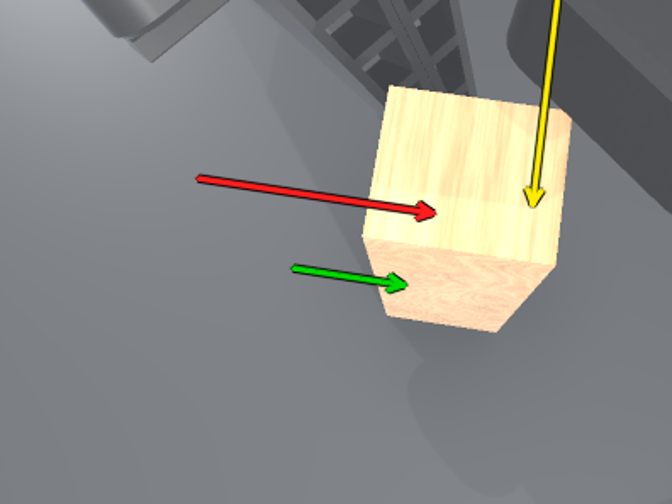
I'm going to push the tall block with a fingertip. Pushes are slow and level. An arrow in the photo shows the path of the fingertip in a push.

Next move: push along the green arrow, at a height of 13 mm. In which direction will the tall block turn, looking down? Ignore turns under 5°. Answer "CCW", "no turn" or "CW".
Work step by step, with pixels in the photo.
The push goes from (294, 268) to (403, 285).
In the photo, it goes mostly right.
The center of mass is at (456, 239). Projected to the push's height, it's at (449, 270).
The push's line passes below the center of mass.
Pushing right, below the center of mass, turns it counterclockwise.
Answer: CCW
